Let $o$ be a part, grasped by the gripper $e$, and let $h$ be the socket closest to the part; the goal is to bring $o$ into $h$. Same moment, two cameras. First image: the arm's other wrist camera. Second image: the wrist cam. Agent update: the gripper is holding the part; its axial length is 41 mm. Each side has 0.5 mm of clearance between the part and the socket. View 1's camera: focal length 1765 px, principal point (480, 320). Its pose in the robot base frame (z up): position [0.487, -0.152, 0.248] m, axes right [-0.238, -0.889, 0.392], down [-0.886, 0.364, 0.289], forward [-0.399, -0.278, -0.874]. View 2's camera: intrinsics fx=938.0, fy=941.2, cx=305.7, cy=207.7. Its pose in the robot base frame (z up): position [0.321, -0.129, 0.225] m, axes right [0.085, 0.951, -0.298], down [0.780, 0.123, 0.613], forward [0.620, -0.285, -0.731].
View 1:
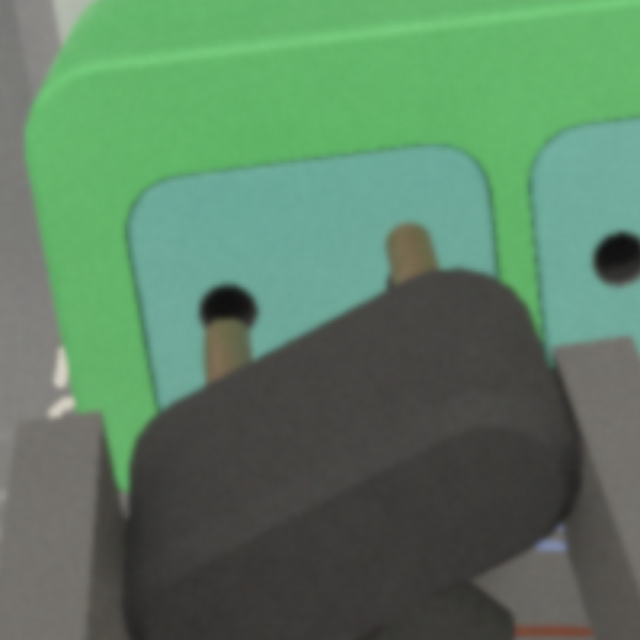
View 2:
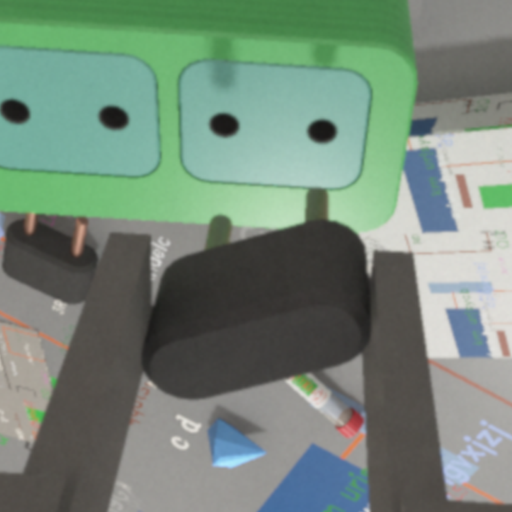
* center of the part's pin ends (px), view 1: (317, 289)
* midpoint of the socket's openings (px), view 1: (321, 299)
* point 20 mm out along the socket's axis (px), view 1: (330, 371)
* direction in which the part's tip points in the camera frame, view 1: [-0.15, -0.49, 0.86]
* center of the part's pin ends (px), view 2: (268, 209)
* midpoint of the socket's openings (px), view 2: (273, 128)
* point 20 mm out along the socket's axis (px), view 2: (267, 195)
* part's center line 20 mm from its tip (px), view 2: (262, 271)
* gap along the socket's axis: 16.1 mm
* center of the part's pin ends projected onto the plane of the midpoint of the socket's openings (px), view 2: (273, 155)
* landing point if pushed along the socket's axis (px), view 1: (311, 237)
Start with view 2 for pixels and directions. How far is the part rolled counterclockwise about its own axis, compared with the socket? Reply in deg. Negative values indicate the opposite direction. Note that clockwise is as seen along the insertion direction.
23
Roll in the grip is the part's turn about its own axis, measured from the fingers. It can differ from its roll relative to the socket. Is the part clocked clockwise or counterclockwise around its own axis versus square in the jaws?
counterclockwise
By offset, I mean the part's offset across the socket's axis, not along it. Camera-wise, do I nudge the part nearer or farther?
nearer
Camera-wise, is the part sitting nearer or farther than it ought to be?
farther
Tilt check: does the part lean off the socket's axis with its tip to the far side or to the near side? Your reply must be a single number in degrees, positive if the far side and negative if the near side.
10
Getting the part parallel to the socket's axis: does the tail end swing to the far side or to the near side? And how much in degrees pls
10° to the far side
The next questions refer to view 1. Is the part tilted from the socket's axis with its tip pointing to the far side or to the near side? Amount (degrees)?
10° to the near side
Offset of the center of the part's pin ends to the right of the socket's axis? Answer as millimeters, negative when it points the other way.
-0.4
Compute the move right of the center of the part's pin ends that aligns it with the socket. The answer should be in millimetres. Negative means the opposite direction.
0.4
